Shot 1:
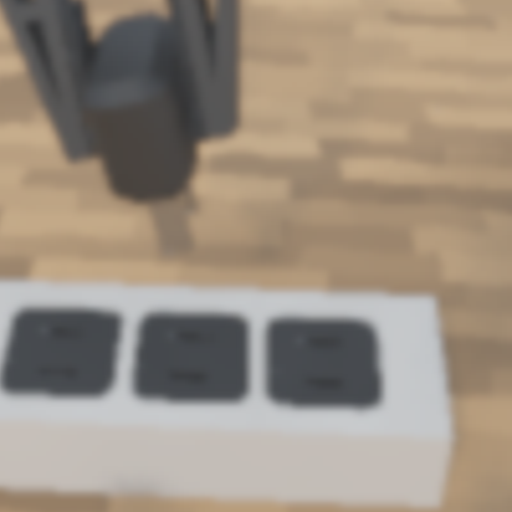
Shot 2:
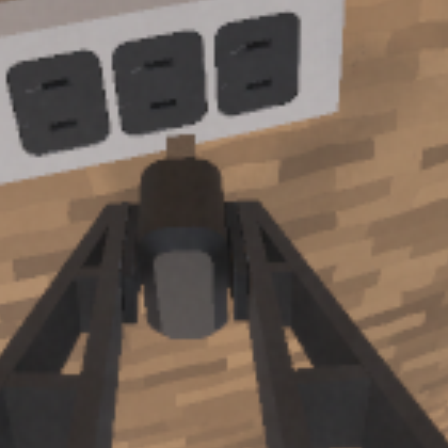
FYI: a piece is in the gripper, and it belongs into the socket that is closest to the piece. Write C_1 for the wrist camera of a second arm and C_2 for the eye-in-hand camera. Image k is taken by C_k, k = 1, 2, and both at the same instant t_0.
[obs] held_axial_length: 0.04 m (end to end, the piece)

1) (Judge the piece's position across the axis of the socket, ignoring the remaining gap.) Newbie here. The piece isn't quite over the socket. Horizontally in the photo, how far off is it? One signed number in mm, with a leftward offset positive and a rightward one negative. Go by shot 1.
+2.3 mm
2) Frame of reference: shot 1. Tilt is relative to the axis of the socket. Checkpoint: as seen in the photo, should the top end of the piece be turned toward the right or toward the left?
right
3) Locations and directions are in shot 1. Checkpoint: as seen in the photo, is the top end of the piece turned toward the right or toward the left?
left
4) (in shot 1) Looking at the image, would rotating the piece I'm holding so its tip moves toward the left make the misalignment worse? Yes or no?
No
